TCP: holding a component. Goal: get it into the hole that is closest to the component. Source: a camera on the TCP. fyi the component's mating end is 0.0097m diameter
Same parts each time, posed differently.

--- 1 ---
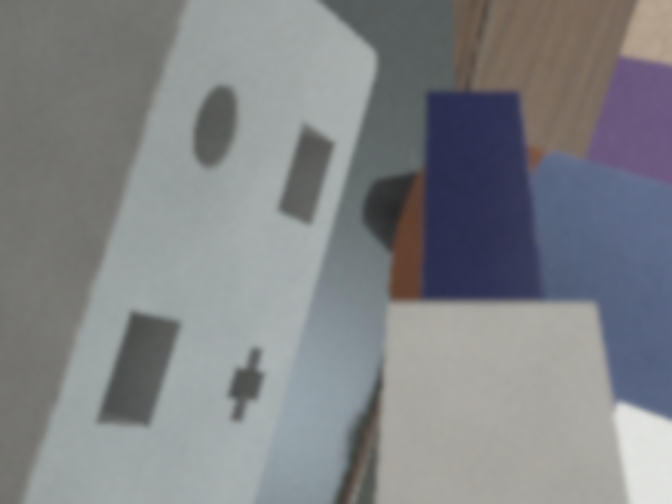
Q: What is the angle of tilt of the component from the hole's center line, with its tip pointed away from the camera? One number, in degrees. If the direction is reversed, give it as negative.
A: -2

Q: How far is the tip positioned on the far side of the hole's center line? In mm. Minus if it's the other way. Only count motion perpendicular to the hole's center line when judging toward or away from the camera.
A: 1.5

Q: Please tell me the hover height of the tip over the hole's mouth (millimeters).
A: 20.8

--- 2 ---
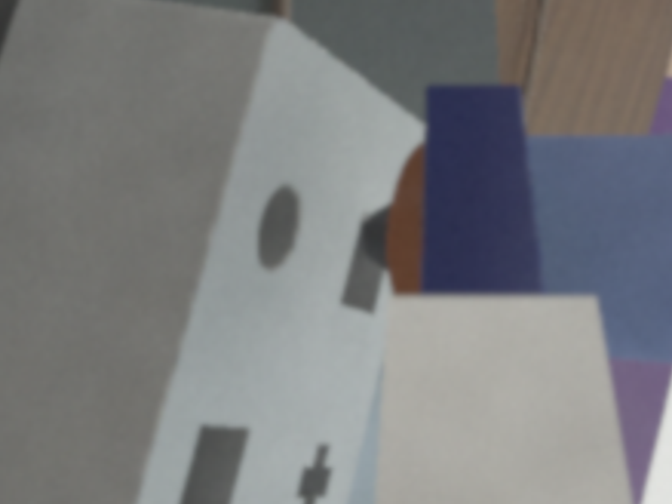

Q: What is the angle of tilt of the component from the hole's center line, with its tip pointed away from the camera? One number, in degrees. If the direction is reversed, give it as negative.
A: 6

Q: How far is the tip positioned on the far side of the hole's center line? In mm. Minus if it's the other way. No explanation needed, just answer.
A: 1.5

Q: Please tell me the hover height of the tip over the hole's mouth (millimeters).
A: 11.3

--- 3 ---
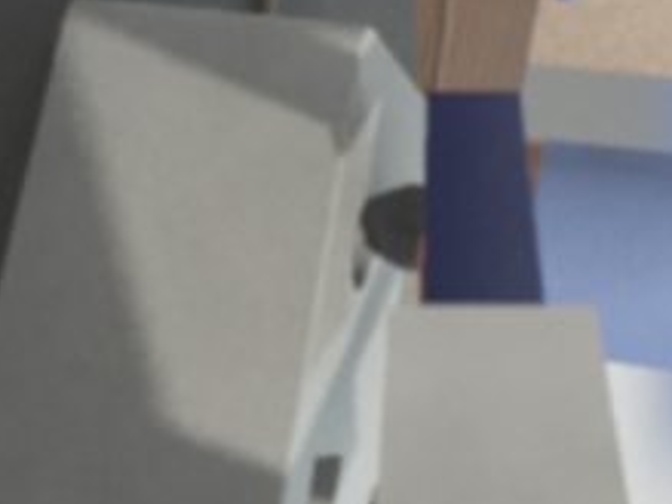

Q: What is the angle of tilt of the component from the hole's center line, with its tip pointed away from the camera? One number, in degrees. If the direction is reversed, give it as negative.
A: -4

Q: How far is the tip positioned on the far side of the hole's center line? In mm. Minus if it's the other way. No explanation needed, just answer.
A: -0.7

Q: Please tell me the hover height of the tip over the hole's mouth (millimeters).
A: 0.3

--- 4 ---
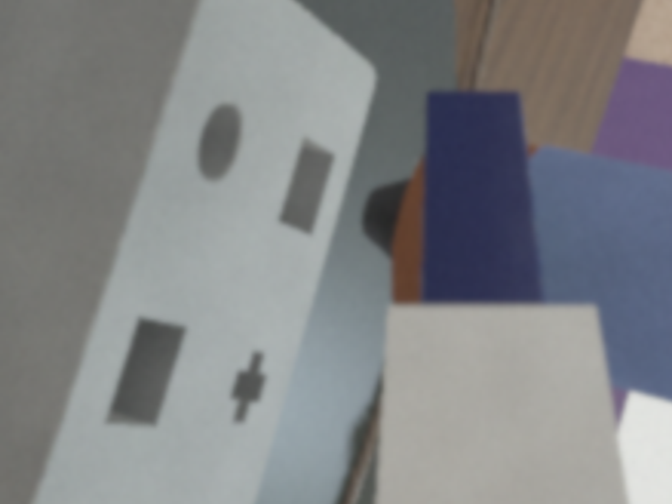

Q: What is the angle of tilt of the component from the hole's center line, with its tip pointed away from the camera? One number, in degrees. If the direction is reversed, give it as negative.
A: 0

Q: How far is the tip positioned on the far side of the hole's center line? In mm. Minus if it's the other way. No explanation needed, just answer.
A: -5.7

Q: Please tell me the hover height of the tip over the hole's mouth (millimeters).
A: 24.2

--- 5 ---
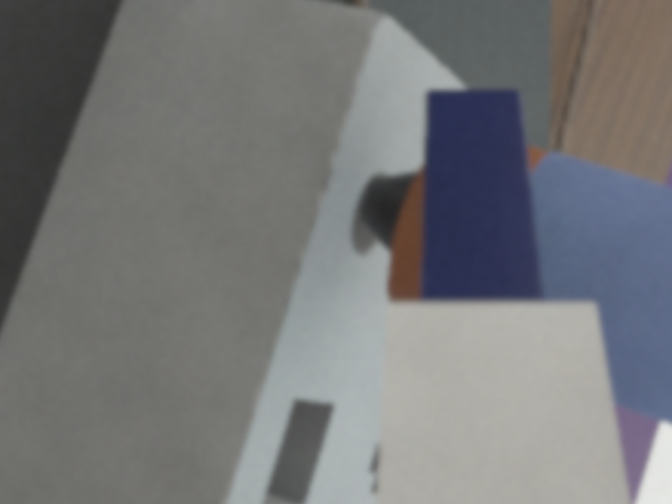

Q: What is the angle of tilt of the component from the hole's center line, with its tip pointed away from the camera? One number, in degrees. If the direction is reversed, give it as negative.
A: -3

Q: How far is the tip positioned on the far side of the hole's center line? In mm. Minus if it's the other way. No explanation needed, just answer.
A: -9.6

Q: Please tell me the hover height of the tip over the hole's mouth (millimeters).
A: 3.8

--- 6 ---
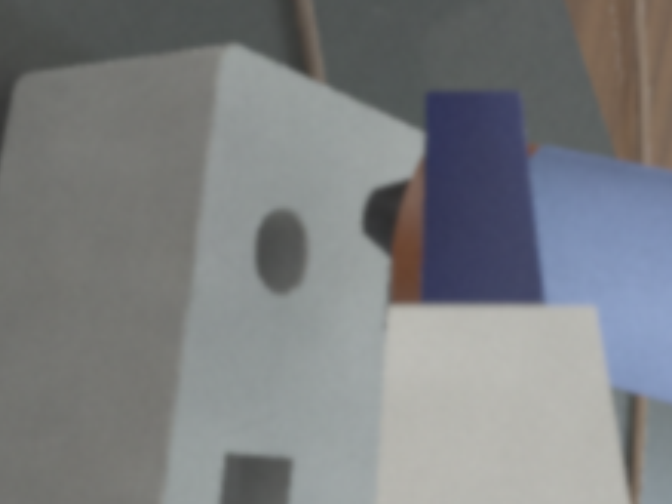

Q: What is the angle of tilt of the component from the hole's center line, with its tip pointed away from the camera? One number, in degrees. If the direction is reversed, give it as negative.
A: -12

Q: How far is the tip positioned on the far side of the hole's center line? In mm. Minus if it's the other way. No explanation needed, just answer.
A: 0.7

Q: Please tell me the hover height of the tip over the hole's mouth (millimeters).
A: 12.3

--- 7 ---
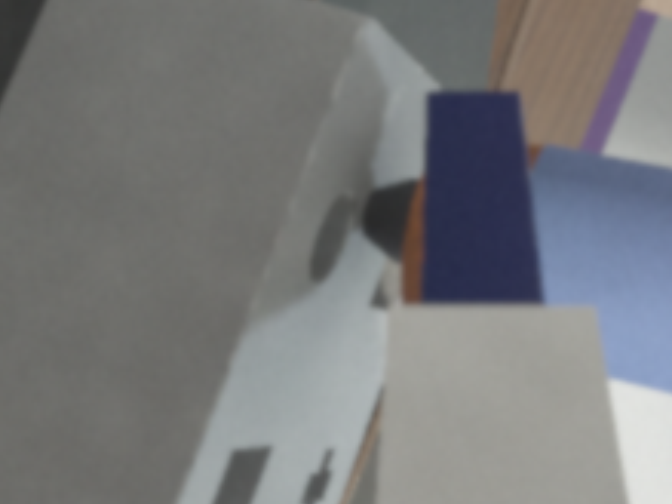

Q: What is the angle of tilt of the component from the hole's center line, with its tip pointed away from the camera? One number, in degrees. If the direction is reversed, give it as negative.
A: 0

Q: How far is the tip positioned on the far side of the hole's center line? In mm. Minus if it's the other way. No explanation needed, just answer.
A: 8.0

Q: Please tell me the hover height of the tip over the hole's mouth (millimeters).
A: 0.5
